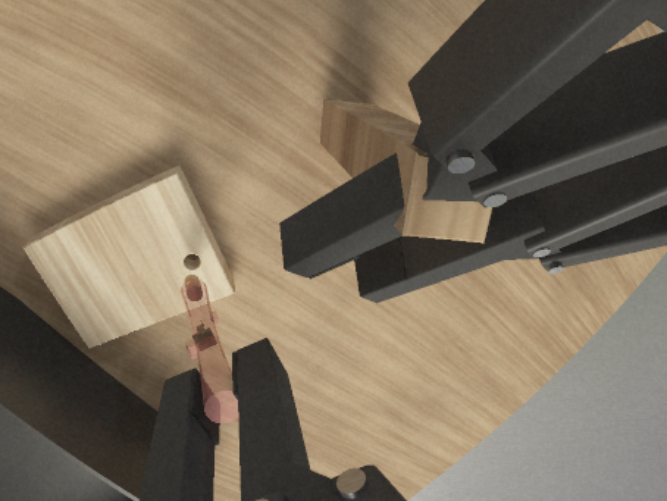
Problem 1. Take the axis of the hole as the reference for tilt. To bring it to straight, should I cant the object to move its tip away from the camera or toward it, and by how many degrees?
Tip toward the camera, 6.4°
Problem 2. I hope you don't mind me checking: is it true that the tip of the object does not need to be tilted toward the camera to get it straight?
No
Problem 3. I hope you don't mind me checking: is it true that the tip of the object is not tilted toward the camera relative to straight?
Yes
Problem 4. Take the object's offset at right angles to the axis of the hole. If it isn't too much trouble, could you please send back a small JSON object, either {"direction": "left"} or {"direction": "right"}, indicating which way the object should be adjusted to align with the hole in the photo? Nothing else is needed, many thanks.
{"direction": "left"}
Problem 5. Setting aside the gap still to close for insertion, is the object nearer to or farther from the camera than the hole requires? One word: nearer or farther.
farther
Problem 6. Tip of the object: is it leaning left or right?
Left.
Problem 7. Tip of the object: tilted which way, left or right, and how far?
8.5° to the left
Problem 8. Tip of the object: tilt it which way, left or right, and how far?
8.5° to the right
